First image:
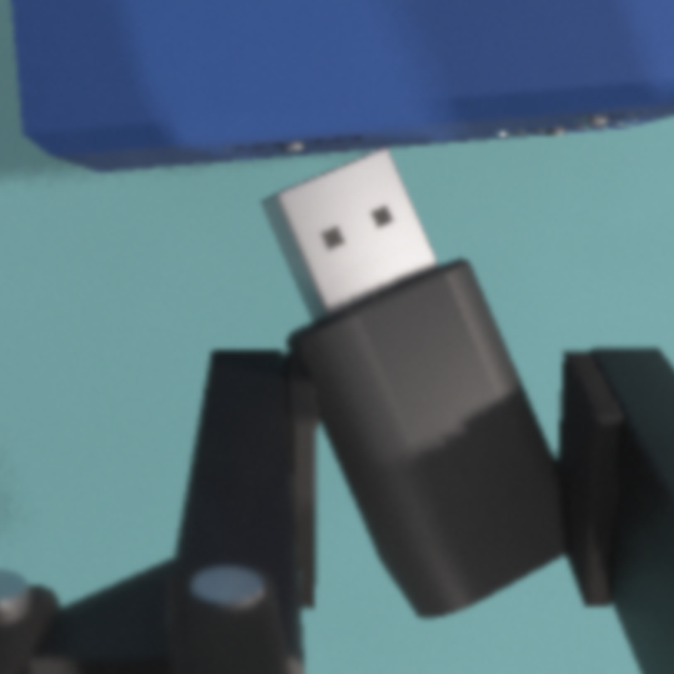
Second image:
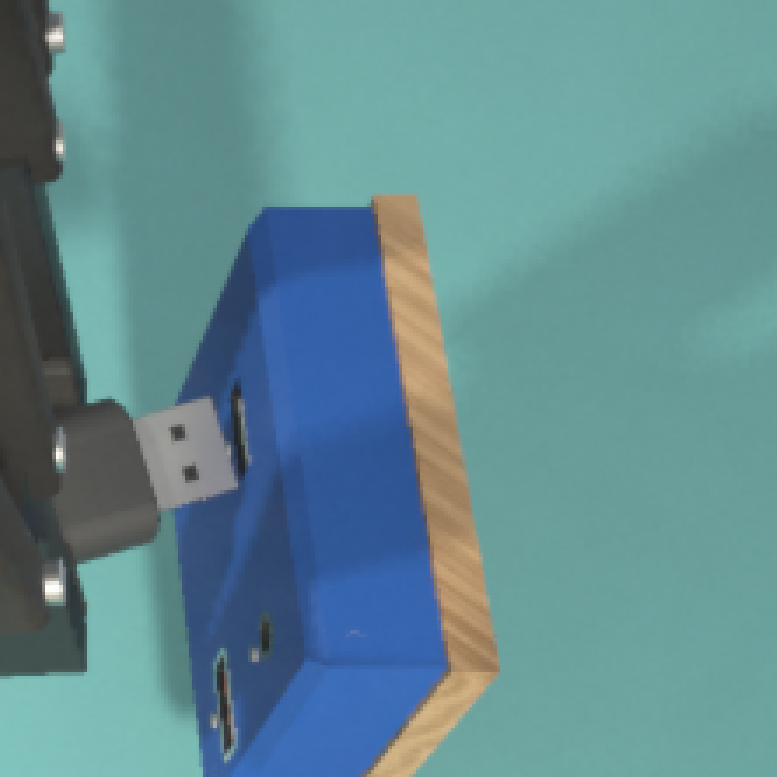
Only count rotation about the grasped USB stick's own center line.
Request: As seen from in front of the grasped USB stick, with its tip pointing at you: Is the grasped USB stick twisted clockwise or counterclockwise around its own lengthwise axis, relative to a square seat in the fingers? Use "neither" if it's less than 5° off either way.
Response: counterclockwise
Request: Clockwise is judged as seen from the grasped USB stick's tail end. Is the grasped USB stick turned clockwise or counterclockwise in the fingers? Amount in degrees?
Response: 21° clockwise
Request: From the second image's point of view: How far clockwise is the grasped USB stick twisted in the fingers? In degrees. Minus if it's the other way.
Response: 21
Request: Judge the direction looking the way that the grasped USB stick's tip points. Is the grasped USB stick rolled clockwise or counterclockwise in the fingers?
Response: clockwise
